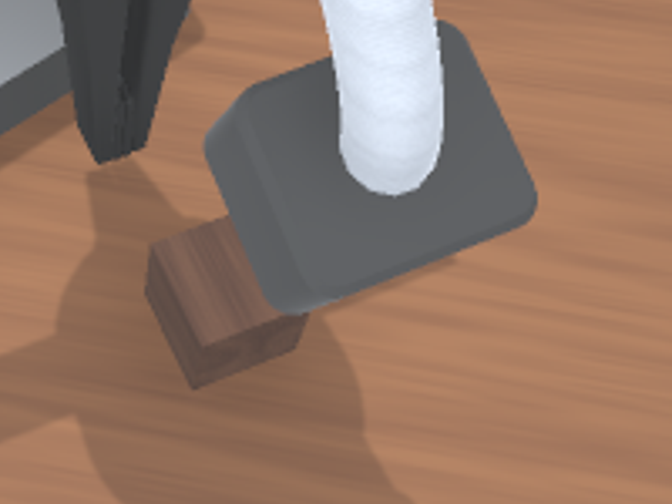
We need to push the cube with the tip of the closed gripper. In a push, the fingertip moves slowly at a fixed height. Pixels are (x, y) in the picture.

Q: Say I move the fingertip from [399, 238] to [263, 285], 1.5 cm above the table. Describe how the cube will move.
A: It slides along with almost no turn.

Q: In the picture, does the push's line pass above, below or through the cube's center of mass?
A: Through it

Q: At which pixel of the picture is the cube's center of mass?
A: [224, 298]
